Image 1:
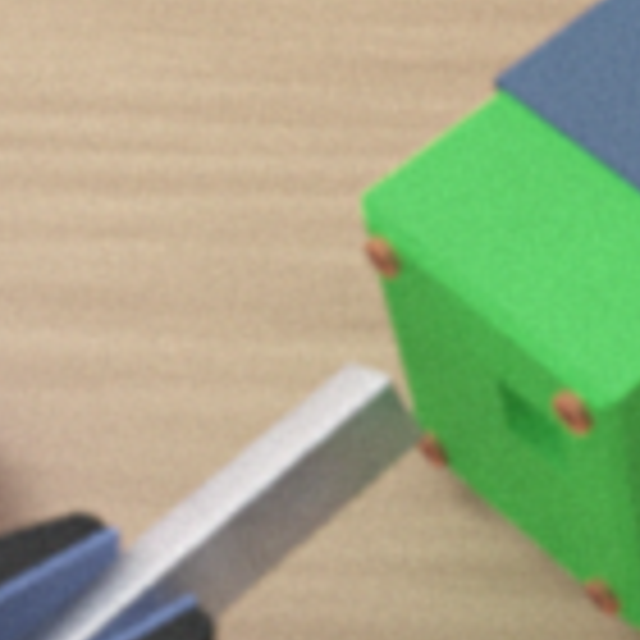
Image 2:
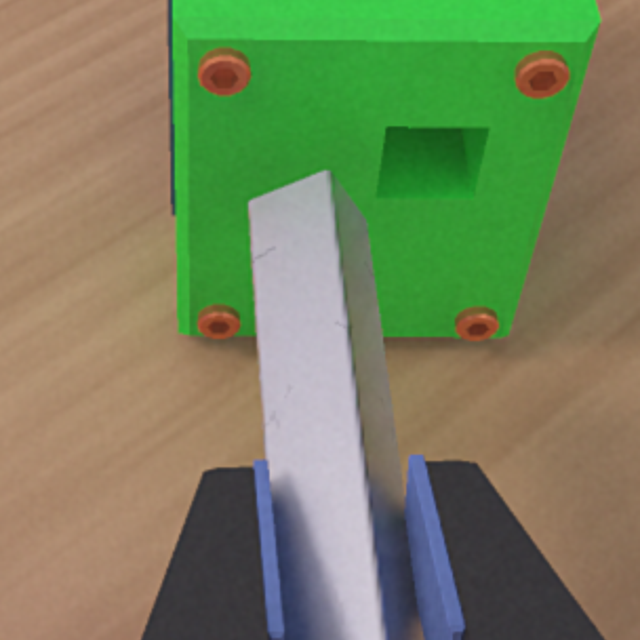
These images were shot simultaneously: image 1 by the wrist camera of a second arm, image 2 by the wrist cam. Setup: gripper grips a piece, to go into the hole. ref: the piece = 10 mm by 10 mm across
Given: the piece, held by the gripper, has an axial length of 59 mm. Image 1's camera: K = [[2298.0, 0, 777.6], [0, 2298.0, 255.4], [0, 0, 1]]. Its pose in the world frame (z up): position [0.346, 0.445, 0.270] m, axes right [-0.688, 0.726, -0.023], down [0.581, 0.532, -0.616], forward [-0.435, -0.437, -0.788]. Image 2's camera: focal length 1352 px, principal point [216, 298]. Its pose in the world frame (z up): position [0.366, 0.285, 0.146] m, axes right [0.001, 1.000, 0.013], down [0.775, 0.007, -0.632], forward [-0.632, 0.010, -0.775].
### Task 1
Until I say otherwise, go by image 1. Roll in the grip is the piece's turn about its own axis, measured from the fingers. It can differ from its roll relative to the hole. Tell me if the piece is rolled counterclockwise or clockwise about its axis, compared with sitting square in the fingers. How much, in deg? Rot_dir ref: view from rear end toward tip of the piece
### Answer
counterclockwise, 29 degrees

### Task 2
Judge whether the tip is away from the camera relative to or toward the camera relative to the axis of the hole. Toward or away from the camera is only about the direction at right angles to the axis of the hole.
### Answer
away

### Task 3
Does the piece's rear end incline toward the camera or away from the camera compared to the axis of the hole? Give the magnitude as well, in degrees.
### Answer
toward, 1 degree

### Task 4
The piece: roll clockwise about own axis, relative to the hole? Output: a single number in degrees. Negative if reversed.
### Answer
-30

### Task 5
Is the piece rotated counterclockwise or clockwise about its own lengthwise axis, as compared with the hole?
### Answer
counterclockwise

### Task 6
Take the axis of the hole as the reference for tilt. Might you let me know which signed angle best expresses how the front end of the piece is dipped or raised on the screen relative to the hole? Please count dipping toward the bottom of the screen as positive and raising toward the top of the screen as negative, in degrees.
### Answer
-2°

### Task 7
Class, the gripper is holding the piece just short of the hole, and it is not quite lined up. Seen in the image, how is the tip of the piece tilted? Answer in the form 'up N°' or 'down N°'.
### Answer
up 2°

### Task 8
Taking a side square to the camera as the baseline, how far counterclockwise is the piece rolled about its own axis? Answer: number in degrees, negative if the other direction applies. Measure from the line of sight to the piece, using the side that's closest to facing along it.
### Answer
-28
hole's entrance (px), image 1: [533, 428]
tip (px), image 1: [387, 400]
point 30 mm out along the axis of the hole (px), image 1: [345, 586]
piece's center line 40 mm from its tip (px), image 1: [130, 619]
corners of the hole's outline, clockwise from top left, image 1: [496, 375], [561, 429], [570, 481], [507, 428]
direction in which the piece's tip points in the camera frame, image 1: [0.66, -0.60, 0.45]
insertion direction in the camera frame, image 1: [0.69, -0.58, 0.43]
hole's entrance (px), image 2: [431, 163]
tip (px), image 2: [307, 213]
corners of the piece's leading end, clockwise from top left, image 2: [245, 202], [329, 168], [368, 223], [287, 254]
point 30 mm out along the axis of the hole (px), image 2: [460, 375]
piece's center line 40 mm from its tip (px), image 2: [341, 541]
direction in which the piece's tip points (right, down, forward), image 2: [-0.03, -0.78, 0.63]
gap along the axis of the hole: 10.3 mm
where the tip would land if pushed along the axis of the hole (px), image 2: [303, 146]
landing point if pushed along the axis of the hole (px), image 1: [450, 350]

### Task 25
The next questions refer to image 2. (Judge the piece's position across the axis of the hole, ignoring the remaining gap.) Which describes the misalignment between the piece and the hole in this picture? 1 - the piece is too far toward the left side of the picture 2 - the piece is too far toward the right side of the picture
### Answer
1

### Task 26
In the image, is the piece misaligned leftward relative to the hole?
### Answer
Yes
